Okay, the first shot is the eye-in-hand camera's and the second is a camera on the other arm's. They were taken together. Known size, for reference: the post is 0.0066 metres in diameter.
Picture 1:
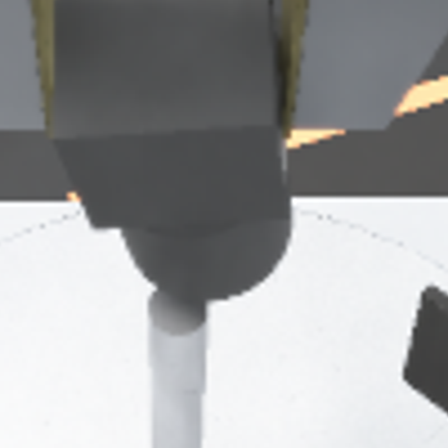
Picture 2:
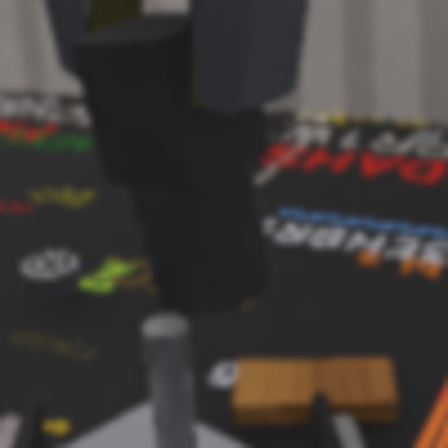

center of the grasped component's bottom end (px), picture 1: (208, 222)
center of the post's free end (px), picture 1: (178, 307)
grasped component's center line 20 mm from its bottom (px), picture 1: (187, 145)
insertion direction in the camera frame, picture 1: [0.02, 0.53, 0.85]
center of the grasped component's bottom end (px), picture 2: (216, 285)
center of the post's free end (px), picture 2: (165, 325)
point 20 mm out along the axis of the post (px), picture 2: (154, 199)
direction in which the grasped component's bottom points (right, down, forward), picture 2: [0.23, 0.90, 0.37]
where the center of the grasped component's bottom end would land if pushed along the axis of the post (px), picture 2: (218, 313)
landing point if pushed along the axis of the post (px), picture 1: (207, 241)
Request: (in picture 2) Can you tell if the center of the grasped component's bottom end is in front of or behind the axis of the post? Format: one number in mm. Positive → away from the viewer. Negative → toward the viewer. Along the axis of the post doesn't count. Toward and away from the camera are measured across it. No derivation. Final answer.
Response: +2.8
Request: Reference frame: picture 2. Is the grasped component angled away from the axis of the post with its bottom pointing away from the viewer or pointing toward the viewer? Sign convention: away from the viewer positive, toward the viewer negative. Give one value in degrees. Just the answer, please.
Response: -1
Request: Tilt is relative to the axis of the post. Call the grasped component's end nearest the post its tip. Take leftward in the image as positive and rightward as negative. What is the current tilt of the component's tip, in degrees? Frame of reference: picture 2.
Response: -9°
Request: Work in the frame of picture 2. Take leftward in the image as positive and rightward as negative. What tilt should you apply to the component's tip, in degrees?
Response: 9°
